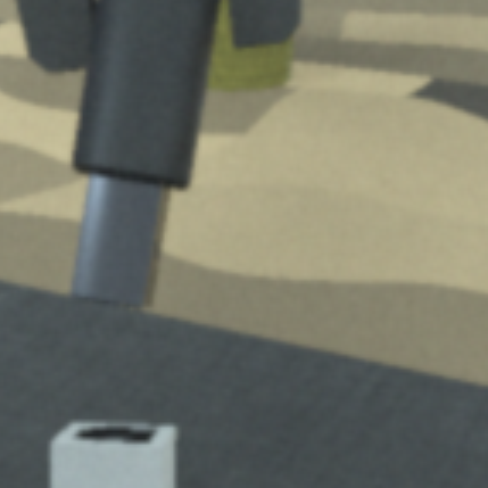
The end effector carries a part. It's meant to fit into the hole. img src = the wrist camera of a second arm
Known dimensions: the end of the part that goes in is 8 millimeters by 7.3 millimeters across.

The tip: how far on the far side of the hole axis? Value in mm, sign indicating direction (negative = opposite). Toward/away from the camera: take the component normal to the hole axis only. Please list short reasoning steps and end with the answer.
Tip at (110, 302), hole at (115, 434)
Gap along the axis ≈ 12.5 mm
Pushed straight in, it lands at (109, 428)
Its miss has a component of 6.3 px farther from the camera
Scale that way ≈ 1.8 px/mm
Offset = 6.3 / 1.8 = 3.5 mm
Answer: +3.5
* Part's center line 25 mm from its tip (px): (152, 47)
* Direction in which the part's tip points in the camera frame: [-0.16, 0.98, 0.07]
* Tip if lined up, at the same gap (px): (117, 305)
